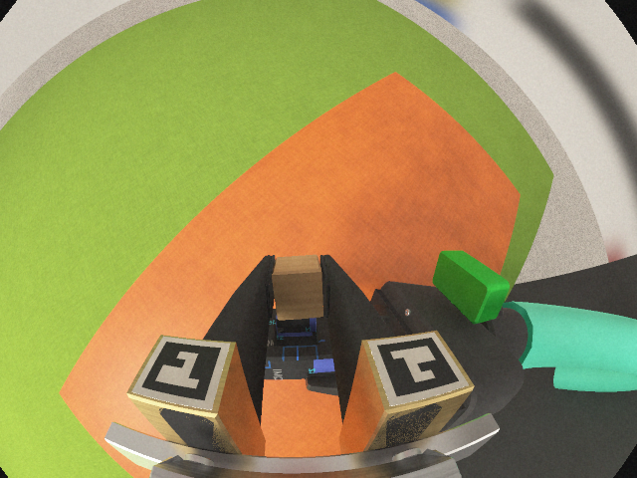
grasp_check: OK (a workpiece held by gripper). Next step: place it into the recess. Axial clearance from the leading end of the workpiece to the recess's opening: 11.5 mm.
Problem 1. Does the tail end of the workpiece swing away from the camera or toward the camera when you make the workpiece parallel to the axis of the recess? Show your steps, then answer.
If it were straight, the workpiece would be seen about 55° from end-on
It's seen about 59° from end-on
Its tail end leans 59 - 55 = 4° away from the camera, so its leading end points toward the camera
So: Toward
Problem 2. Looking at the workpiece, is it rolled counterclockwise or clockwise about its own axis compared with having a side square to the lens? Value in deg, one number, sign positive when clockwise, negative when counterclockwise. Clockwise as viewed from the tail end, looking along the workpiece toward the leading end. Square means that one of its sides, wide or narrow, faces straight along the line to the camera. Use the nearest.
2
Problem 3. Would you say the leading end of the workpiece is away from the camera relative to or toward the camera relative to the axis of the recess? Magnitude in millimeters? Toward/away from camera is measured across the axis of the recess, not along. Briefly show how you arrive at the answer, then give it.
Leading end at [300, 308], recess at [296, 329]
Gap along the axis ≈ 11.5 mm
Pushed straight in, it lands at [301, 325]
Its miss has a component of 4.6 px away from the camera
Scale that way ≈ 1.15 px/mm
Offset = 4.6 / 1.15 = 4.0 mm
So: Away, 4.0 mm
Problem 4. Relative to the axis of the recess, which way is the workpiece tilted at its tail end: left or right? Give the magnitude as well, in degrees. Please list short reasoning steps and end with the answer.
Leading end at [300, 308]
20 mm back along its center line: [297, 273]
If it were straight, that would be at [299, 274]
The difference has a component of 1.7 px left
At about 2.05 px/mm, that's 1.7 / 2.05 = 0.8 mm
Its tail end leans asin(0.8 / 20) = 2° that way, so its leading end points right
So: Left, 2°
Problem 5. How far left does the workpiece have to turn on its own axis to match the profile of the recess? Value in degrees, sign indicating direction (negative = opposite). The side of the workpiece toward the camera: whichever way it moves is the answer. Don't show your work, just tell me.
-1
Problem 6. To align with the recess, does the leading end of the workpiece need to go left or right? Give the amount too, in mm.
Left, 2.8 mm
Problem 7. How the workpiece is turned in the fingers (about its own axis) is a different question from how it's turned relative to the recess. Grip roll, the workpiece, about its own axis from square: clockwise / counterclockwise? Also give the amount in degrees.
0°
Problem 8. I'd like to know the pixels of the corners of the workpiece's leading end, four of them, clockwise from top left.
[282, 300], [318, 297], [321, 317], [279, 320]
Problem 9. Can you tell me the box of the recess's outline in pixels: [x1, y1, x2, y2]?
[273, 316, 319, 344]
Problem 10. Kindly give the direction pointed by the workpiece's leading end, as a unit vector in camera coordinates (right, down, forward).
[0.06, 0.96, 0.28]
